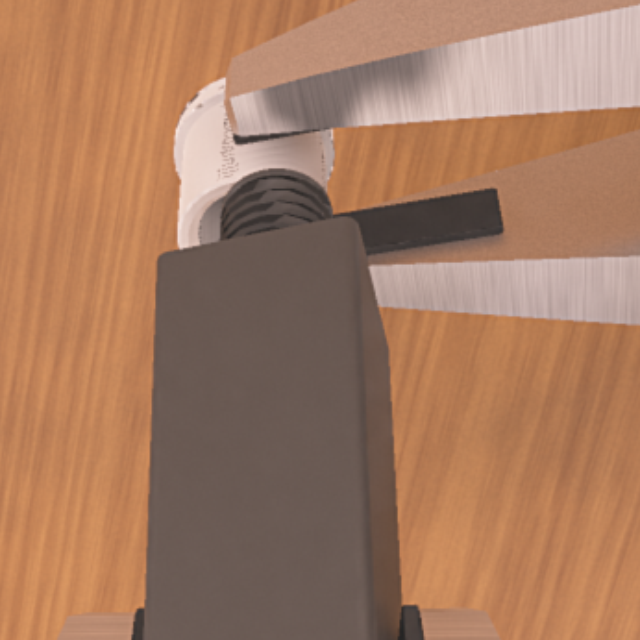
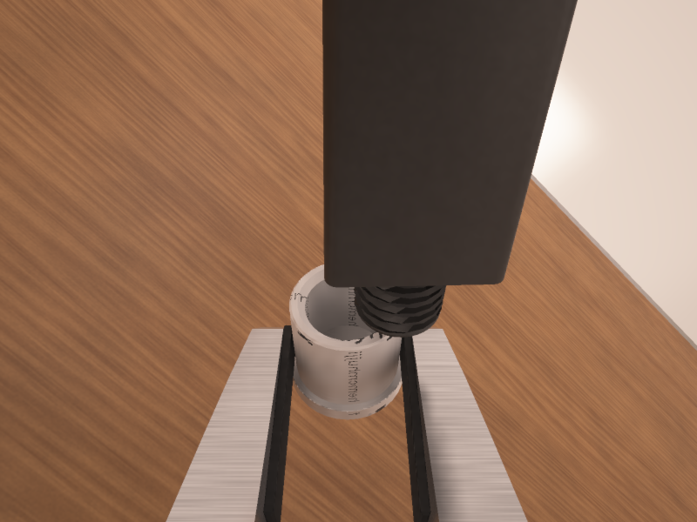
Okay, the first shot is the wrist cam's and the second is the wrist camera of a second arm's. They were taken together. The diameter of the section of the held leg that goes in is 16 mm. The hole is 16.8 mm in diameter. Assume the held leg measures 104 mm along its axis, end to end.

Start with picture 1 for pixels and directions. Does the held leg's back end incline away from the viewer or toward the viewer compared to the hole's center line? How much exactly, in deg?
0.0 degrees
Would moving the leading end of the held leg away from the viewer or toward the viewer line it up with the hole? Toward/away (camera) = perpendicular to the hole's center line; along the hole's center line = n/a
Away
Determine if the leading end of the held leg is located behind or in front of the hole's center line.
In front
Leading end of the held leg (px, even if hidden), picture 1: (276, 212)
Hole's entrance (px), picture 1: (253, 240)
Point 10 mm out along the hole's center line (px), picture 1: (253, 286)
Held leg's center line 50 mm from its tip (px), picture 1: (280, 503)
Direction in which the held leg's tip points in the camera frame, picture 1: [-0.01, -0.78, 0.62]
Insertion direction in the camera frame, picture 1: [-0.01, -0.78, 0.62]
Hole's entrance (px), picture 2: (347, 300)
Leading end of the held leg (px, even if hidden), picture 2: (397, 303)
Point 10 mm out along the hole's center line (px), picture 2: (347, 265)
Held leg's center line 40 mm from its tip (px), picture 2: (419, 99)
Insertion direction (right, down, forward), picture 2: [0.00, 0.69, 0.72]
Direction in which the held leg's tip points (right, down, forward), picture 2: [0.00, 0.69, 0.72]
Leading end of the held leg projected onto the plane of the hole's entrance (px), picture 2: (395, 323)
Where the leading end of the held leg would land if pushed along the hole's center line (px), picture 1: (276, 185)
